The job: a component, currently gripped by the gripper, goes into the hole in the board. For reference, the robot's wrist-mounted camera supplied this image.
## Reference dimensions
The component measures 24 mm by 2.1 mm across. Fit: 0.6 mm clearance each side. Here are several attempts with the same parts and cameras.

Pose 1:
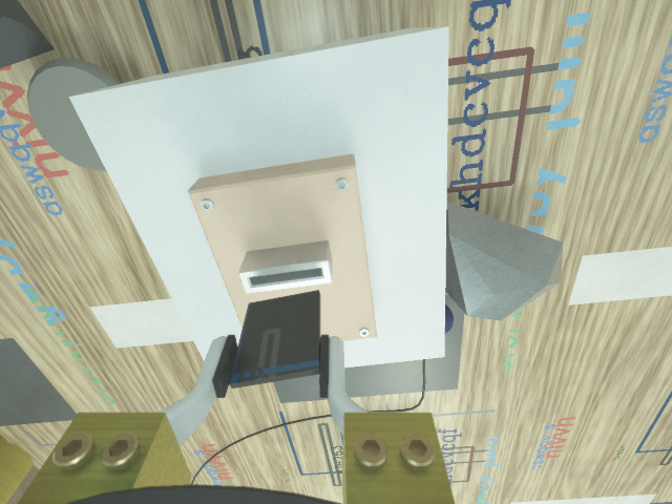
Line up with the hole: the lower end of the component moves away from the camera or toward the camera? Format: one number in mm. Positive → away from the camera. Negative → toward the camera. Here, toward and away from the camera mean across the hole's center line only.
-2.4

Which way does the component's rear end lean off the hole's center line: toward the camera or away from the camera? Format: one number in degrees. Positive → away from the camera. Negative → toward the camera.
+1

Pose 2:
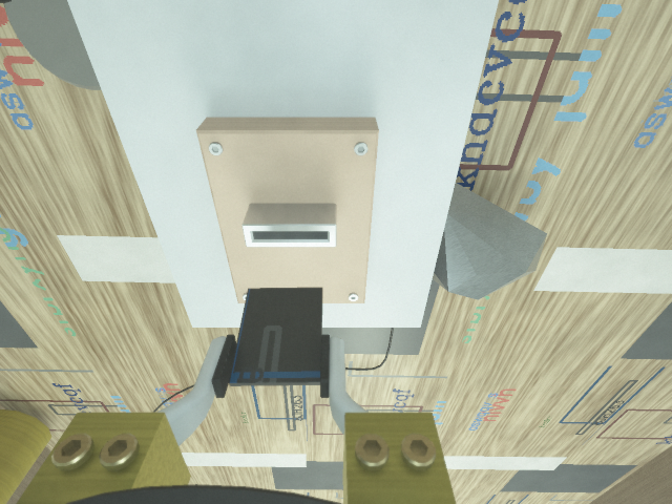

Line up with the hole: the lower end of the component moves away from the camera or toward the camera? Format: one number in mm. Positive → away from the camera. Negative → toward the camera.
-9.7

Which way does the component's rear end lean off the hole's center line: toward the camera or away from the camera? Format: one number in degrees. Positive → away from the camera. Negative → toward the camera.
+6

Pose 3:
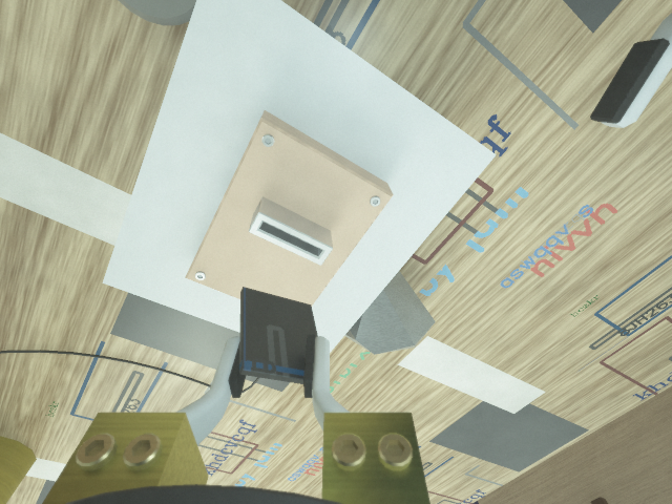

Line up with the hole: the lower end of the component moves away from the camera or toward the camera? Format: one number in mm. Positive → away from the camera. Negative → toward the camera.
-7.3

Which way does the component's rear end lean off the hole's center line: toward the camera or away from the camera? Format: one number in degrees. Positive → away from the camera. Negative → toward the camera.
+1

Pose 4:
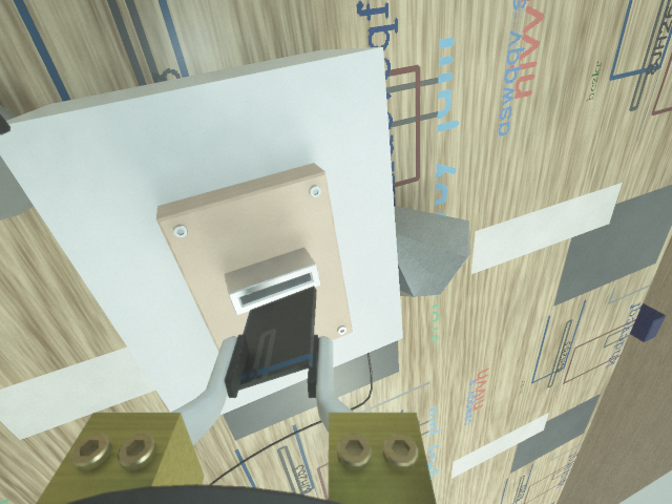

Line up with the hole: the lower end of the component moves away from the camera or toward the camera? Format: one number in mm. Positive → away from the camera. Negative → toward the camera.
+0.3

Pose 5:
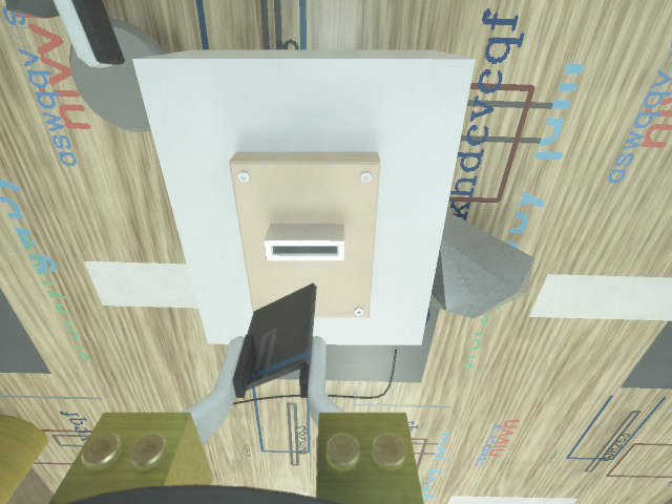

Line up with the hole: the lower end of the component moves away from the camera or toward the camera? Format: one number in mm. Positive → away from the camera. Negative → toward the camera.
-2.7

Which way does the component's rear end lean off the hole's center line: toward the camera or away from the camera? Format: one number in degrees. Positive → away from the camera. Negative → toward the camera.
0

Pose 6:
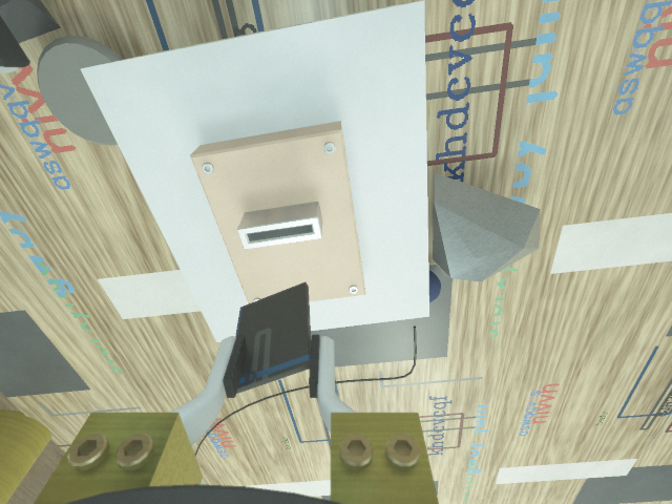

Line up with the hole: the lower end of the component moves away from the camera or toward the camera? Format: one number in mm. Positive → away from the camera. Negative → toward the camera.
-6.5

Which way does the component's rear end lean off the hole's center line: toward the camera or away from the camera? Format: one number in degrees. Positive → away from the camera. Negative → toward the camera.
+1

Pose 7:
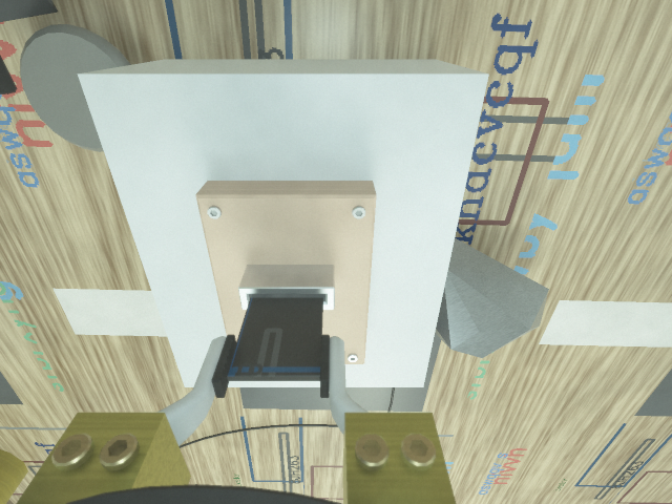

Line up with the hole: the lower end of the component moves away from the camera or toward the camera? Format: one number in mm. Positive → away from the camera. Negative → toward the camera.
0.0

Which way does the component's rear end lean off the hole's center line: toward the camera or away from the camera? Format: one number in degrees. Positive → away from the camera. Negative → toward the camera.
0
